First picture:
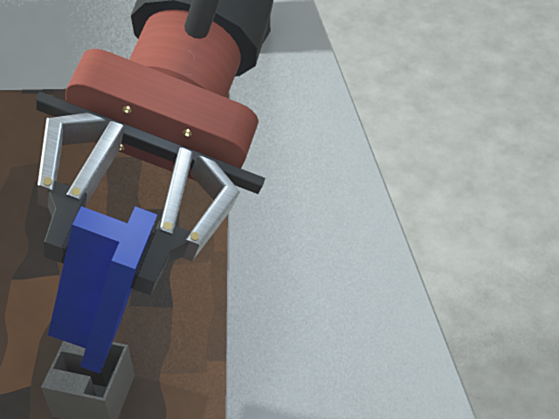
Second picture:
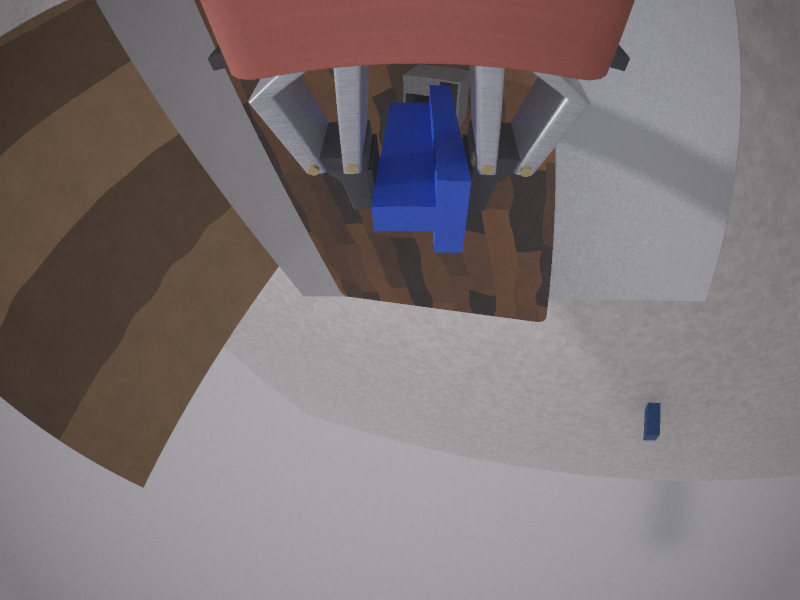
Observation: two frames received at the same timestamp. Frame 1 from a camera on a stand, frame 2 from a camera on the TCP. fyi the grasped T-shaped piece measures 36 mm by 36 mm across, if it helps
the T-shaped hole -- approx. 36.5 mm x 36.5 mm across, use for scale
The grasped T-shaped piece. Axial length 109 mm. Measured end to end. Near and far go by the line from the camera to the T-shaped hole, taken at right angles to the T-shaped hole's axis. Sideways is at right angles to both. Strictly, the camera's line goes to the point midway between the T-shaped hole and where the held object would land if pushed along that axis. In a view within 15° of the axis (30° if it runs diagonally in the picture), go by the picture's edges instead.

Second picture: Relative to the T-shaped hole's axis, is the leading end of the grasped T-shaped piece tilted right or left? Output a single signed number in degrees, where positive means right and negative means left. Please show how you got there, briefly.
Leading end at (419, 111)
50 mm back along its center line: (419, 146)
If it were straight, that would be at (389, 144)
The difference has a component of 28.9 px right
At about 1.85 px/mm, that's 28.9 / 1.85 = 15.6 mm
Its tail end leans asin(15.6 / 50) = 18° that way, so its leading end points left
So: -18
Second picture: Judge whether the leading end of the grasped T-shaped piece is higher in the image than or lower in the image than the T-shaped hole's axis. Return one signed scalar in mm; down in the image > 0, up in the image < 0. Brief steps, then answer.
Leading end at (419, 111), T-shaped hole at (430, 104)
Gap along the axis ≈ 24.3 mm
Pushed straight in, it lands at (430, 99)
Its miss has a component of 5.2 px up in the image
Scale that way ≈ 1.29 px/mm
Offset = 5.2 / 1.29 = 4.0 mm
So: -4.0
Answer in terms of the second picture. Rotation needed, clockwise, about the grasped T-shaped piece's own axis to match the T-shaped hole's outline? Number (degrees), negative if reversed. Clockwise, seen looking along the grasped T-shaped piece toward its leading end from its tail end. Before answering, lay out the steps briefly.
Across its leading end, its midline runs from (390, 111) to (448, 111)
Matched to the T-shaped hole, that would run from (390, 110) to (448, 112)
So it's rolled about 2° counterclockwise
So: +2
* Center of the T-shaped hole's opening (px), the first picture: (85, 365)
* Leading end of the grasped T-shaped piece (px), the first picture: (81, 337)
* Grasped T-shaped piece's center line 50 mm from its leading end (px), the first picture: (93, 292)
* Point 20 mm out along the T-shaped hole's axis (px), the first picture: (79, 347)
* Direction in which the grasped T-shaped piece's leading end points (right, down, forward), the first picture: [-0.31, 0.60, 0.74]
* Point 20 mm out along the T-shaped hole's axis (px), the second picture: (421, 114)
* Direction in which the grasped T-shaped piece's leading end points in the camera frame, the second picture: [0.04, -0.80, 0.60]
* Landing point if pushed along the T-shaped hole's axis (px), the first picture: (87, 360)
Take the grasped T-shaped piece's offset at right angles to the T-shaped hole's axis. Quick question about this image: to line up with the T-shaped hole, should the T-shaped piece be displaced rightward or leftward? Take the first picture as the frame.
It should be displaced leftward.
